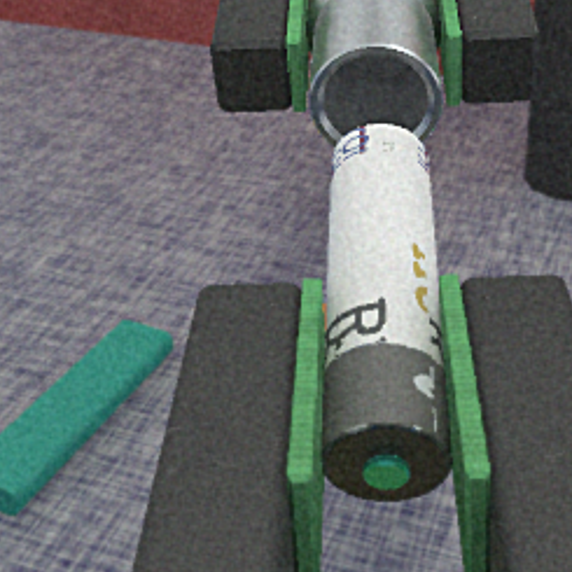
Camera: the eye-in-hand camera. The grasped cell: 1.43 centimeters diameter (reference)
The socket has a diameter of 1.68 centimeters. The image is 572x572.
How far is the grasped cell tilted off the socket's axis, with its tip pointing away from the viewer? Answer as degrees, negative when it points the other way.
-7

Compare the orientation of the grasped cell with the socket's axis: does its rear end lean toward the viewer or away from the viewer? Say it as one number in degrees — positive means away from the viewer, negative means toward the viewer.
7

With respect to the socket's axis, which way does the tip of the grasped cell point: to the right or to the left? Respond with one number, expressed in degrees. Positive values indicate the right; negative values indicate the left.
0

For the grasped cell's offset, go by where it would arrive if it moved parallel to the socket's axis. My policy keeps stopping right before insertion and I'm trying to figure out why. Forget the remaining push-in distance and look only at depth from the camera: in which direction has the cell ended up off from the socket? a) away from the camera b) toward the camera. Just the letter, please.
a

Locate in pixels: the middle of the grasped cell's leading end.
[379, 159]

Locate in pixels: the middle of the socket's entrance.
[375, 104]

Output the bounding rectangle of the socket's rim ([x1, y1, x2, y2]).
[322, 57, 428, 148]

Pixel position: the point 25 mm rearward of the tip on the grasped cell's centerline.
[382, 288]

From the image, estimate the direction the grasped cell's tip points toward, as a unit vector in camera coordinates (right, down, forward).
[0.03, -0.55, 0.83]

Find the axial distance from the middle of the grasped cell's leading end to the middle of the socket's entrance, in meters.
0.0127

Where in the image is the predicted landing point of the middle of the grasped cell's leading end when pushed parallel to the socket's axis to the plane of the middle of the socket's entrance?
[378, 115]
